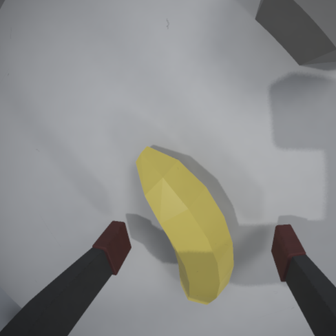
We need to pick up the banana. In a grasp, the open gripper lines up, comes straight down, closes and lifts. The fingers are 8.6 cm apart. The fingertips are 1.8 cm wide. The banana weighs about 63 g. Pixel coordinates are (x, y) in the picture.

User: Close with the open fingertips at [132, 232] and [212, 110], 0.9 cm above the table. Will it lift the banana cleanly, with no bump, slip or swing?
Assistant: Yes.
